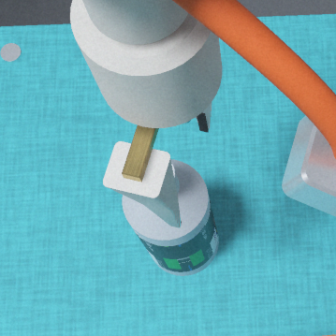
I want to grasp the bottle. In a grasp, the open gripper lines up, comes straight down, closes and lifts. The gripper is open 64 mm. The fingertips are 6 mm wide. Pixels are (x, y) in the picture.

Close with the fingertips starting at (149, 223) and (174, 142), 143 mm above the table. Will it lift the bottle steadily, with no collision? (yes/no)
yes
